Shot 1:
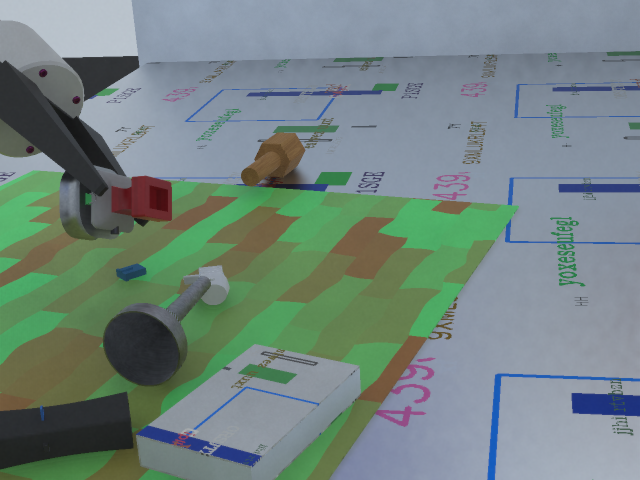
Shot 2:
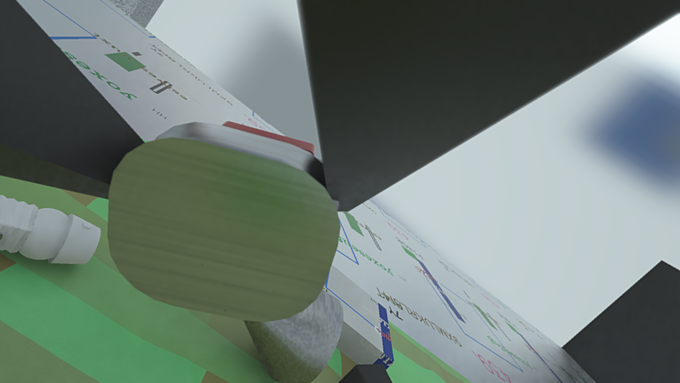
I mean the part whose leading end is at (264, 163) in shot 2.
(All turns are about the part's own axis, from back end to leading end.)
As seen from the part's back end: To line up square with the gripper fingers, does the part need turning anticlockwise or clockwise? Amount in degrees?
anticlockwise, 16°

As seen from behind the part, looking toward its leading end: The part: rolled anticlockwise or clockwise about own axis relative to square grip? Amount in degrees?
clockwise, 16°

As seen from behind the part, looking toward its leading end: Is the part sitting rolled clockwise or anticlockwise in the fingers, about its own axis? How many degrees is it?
clockwise, 16°
